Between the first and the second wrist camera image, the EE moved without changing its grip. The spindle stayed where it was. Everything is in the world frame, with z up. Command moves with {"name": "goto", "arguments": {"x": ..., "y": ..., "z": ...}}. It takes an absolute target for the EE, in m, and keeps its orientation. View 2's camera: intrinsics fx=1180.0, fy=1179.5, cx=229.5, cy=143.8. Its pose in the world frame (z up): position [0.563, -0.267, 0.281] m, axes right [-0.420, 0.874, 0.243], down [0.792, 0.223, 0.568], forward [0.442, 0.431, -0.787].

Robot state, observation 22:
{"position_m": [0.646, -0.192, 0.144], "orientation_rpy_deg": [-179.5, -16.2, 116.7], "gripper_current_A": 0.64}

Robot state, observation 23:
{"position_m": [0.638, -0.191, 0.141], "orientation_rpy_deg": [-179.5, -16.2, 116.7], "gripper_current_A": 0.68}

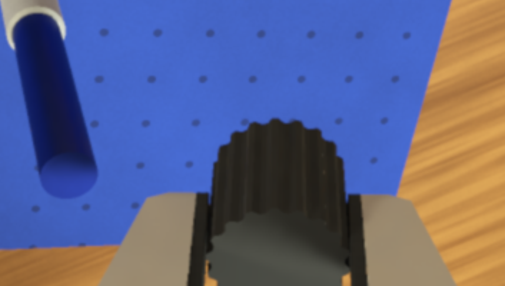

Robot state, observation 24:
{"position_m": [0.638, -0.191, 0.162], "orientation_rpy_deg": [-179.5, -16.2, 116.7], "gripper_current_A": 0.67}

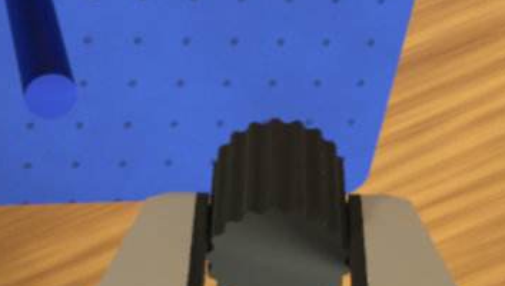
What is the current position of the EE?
[0.638, -0.191, 0.162]

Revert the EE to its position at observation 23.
{"name": "goto", "arguments": {"x": 0.638, "y": -0.191, "z": 0.141}}
